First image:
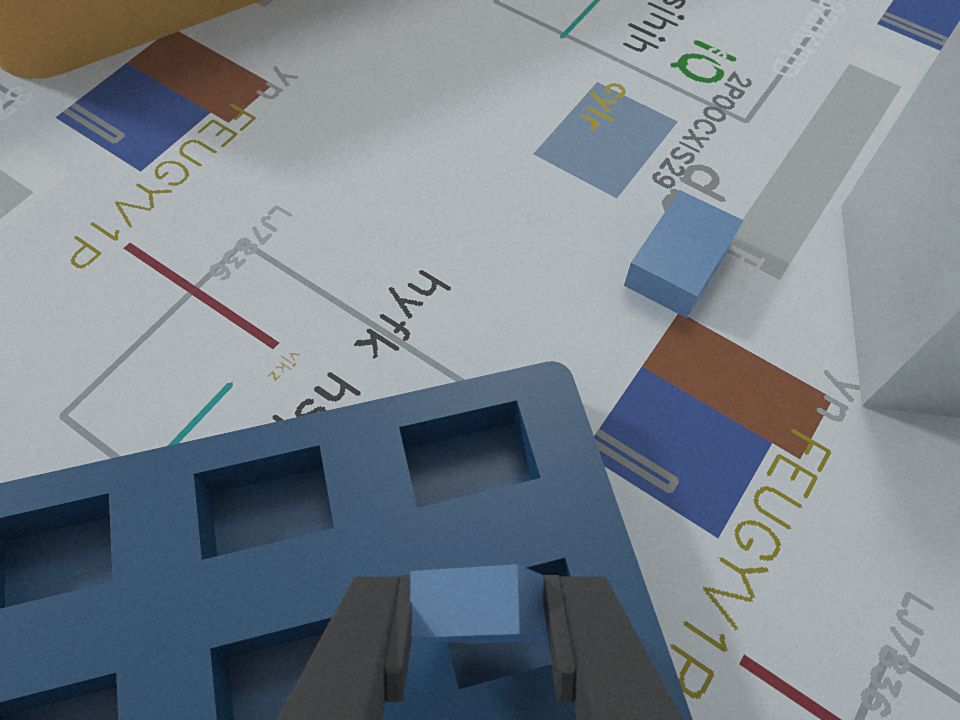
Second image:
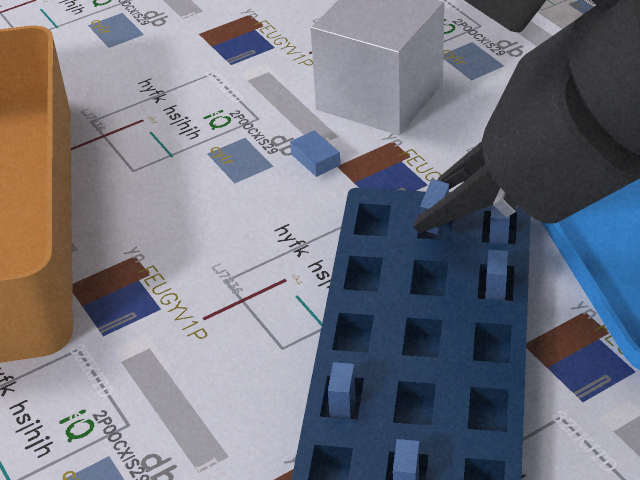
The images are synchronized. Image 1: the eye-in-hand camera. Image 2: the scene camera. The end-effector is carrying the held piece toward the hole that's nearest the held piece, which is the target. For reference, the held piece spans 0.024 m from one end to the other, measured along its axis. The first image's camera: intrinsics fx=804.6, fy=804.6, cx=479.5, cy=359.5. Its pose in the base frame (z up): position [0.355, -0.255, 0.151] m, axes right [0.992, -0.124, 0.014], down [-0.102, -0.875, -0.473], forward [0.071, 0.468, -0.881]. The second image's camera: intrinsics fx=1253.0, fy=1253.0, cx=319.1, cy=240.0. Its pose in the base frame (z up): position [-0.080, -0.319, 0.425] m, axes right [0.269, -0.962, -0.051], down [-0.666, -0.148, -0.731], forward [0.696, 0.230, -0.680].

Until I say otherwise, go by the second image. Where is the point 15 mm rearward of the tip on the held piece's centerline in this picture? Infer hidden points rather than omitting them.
(434, 204)
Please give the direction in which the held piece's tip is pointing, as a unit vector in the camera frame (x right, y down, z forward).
[0.07, 0.44, 0.89]
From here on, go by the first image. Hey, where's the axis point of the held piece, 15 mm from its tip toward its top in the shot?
(484, 606)
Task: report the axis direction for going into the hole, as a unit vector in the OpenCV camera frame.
[-0.01, 0.47, 0.88]
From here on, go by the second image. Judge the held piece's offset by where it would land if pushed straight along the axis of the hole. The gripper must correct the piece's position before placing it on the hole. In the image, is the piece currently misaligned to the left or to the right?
To the left
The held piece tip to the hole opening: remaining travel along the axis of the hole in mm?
3.3 mm
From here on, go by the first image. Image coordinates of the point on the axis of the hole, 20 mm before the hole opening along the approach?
(520, 594)
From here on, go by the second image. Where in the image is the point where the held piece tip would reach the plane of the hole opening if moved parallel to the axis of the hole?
(434, 223)
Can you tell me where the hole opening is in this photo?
(435, 223)
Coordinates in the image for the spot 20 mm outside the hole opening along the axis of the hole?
(436, 192)
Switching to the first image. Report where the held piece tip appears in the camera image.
(513, 612)
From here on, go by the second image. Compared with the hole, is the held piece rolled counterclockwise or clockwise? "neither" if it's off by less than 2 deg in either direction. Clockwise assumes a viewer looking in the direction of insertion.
clockwise
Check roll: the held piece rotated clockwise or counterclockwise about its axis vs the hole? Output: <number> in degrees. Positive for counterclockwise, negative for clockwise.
-14
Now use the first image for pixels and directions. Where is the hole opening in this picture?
(513, 620)
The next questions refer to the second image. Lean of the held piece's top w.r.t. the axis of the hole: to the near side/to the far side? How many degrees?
21 deg to the near side
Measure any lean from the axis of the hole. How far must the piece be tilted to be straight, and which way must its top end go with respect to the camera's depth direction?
21 degrees, top end away from the camera
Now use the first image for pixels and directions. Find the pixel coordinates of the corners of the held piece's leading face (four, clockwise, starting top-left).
(467, 587), (559, 582), (562, 640), (468, 643)
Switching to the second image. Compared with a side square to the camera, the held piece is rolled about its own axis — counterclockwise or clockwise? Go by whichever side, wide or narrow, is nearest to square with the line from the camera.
clockwise
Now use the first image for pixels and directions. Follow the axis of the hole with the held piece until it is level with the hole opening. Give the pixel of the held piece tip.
(512, 616)
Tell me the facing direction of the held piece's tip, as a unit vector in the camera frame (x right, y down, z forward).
[0.32, 0.34, 0.88]
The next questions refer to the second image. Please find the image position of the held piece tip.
(434, 218)
